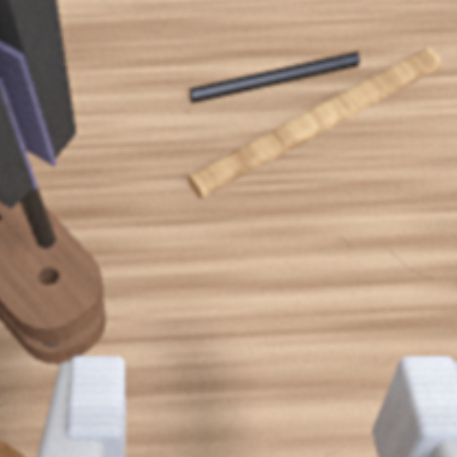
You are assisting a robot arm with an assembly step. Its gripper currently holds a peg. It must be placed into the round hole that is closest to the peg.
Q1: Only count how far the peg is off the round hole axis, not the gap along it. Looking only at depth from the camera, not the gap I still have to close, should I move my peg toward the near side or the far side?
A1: Toward the far side.

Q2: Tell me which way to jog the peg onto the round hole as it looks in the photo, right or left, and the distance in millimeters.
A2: Left, 1.1 millimeters

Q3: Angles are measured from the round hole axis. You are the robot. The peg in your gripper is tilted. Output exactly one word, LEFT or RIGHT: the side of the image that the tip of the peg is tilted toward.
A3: RIGHT
